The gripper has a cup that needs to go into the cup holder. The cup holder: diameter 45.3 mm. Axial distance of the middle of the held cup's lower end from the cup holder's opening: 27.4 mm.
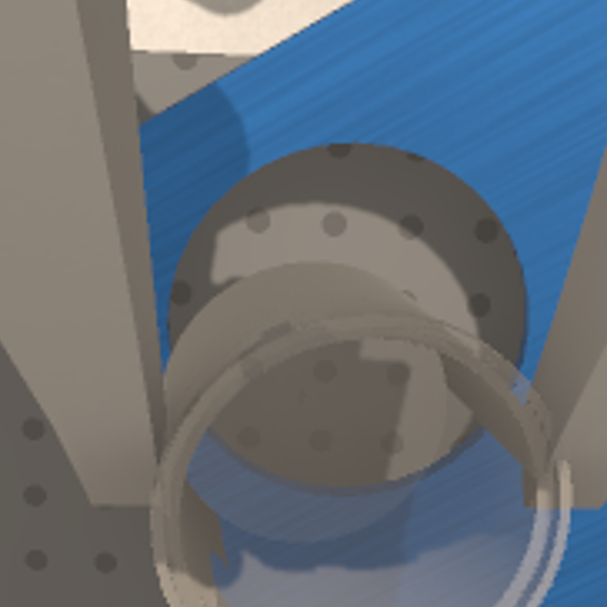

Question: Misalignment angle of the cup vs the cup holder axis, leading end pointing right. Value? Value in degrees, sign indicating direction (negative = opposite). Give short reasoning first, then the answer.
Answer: Leading end at [308, 409]
30 mm back along its center line: [359, 513]
If it were straight, that would be at [317, 515]
The difference has a component of 40.9 px right
At about 11.29 px/mm, that's 40.9 / 11.29 = 3.6 mm
Its back end leans asin(3.6 / 30) = 7° that way, so its leading end points left
Answer: -7
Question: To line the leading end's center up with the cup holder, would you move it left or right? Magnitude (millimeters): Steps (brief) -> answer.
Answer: Leading end at [308, 409], cup holder at [347, 328]
Gap along the axis ≈ 27.4 mm
Pushed straight in, it lands at [301, 342]
Its miss has a component of 47.5 px left
Scale that way ≈ 7.99 px/mm
Offset = 47.5 / 7.99 = 5.9 mm
Answer: right, 5.9 mm
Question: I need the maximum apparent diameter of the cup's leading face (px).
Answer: 298 px
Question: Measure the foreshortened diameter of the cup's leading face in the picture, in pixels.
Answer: 279 px
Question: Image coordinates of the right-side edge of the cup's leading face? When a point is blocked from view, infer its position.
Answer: [452, 381]
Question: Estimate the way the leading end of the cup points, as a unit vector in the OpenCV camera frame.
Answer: [-0.12, -0.39, 0.91]
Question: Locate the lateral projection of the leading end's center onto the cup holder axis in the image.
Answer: [361, 394]
